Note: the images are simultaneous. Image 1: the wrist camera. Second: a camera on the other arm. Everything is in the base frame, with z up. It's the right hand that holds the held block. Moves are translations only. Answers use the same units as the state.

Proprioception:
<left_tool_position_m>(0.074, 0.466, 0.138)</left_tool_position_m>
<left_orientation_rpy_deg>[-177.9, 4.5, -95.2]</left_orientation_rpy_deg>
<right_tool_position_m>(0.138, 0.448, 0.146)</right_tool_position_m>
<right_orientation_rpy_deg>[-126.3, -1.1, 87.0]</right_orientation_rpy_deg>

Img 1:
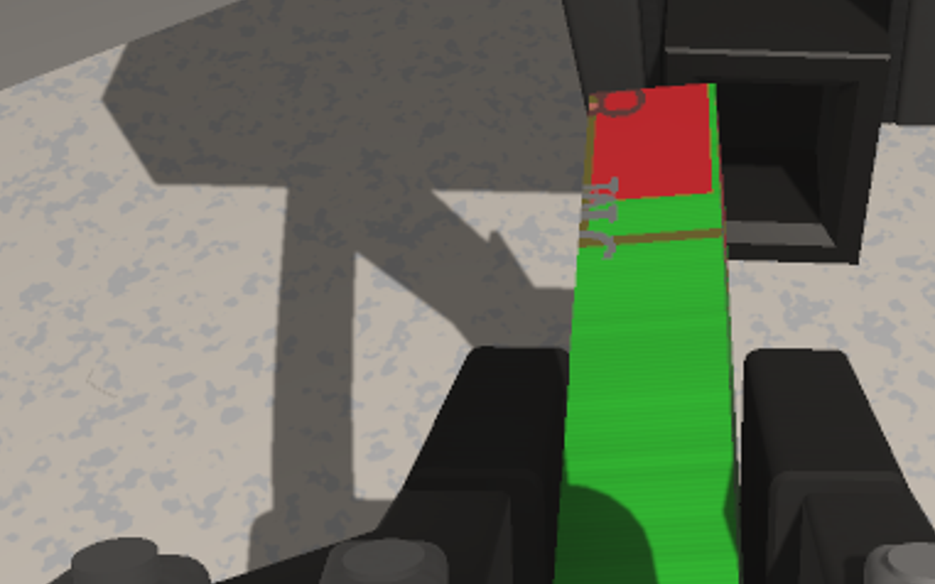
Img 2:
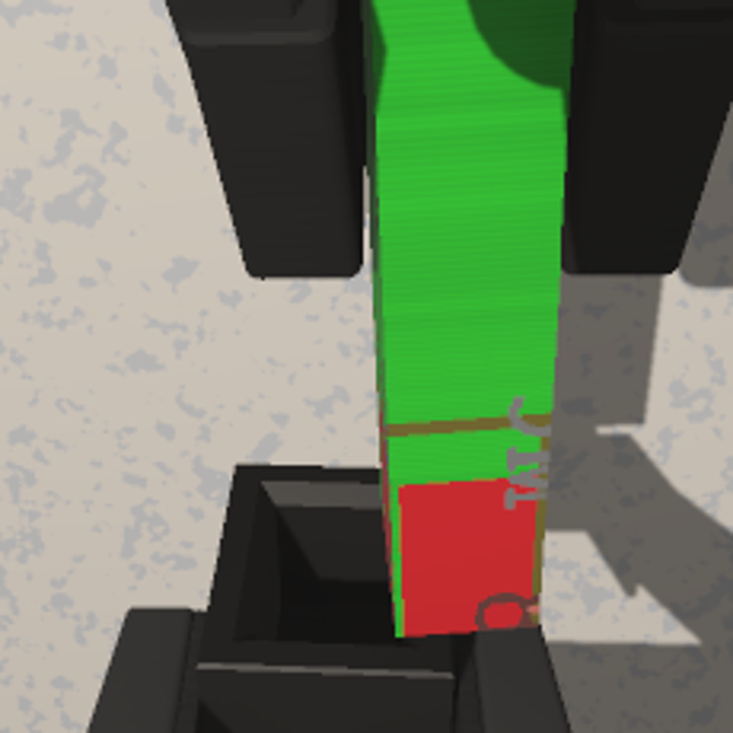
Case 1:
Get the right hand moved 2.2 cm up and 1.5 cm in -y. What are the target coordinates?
(0.138, 0.433, 0.168)
